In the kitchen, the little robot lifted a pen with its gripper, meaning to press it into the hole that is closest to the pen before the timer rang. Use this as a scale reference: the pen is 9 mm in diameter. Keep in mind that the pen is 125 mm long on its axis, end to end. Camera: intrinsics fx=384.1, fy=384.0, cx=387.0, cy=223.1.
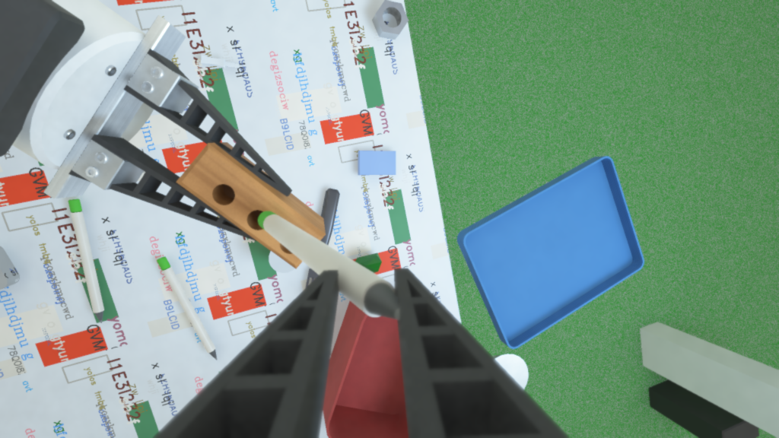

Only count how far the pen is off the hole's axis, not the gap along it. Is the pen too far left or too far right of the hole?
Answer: right
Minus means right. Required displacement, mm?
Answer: 4.5 mm
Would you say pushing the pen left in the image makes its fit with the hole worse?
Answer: No
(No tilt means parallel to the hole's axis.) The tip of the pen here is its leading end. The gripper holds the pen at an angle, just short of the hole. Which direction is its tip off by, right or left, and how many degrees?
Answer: Left, 19 degrees
